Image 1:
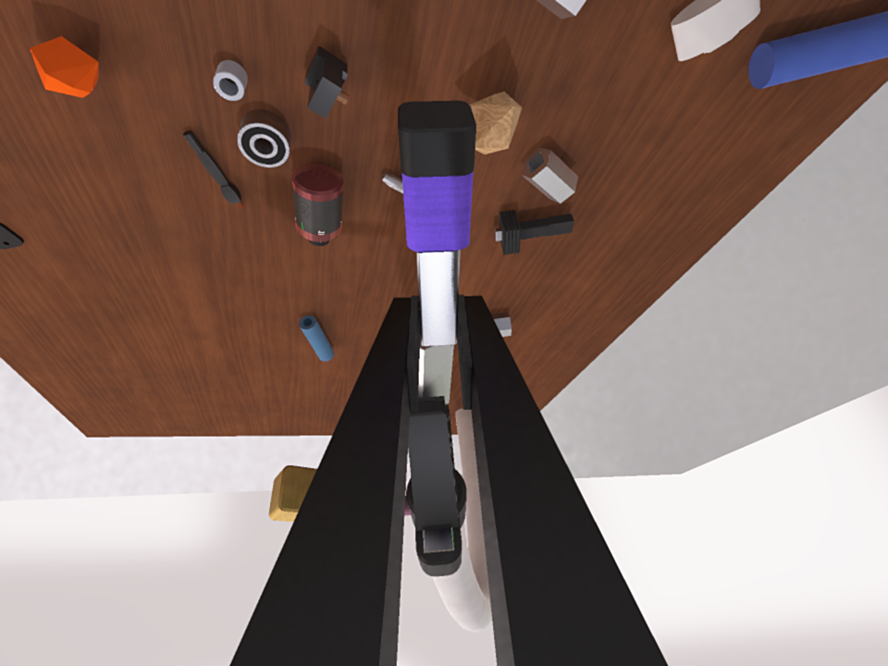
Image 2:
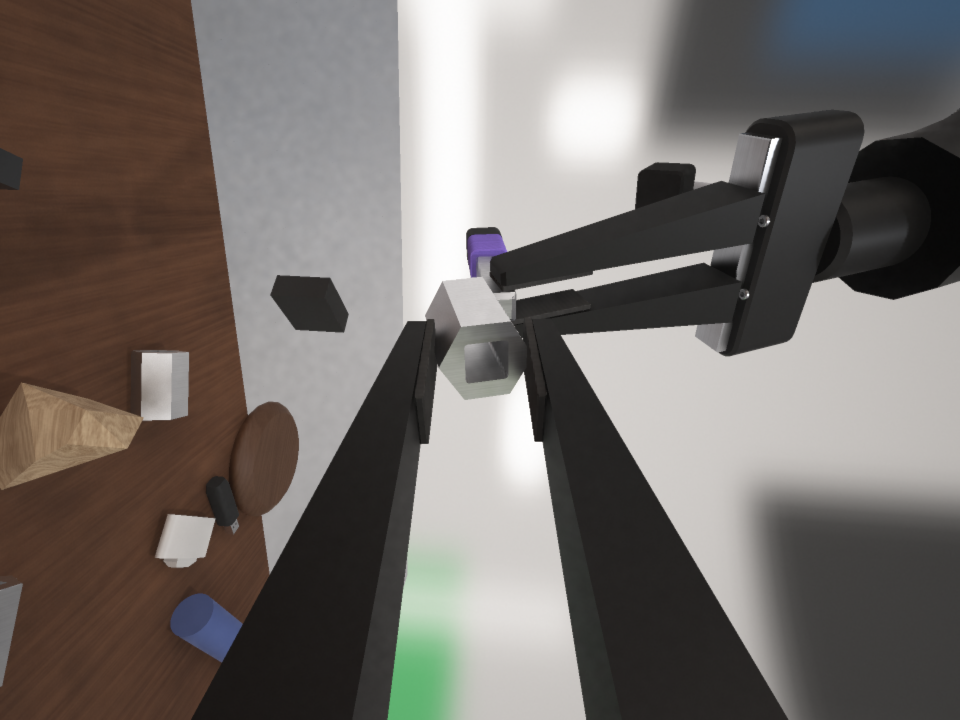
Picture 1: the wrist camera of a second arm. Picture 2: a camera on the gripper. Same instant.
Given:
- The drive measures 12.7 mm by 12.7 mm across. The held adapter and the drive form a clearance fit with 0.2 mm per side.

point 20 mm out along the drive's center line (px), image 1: (438,369)
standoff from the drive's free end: 9.8 mm
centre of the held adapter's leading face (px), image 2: (463,310)
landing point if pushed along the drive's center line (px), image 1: (421,308)
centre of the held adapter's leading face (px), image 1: (422,326)
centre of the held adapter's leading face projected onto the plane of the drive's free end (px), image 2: (462,299)
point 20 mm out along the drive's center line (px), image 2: (507,335)
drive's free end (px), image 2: (500,309)
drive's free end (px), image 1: (438,335)
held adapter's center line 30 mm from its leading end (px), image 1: (421,378)
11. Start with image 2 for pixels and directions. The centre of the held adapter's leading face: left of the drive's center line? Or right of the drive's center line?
left
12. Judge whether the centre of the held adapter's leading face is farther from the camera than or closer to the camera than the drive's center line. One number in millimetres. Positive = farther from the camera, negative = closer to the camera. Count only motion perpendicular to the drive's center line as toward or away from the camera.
-7.7
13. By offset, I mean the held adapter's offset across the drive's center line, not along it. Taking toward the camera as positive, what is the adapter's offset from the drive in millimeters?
7.7 mm
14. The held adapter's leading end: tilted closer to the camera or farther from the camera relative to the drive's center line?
farther
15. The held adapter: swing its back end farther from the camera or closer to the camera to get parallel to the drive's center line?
farther
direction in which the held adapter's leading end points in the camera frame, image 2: [-0.20, -0.48, 0.85]
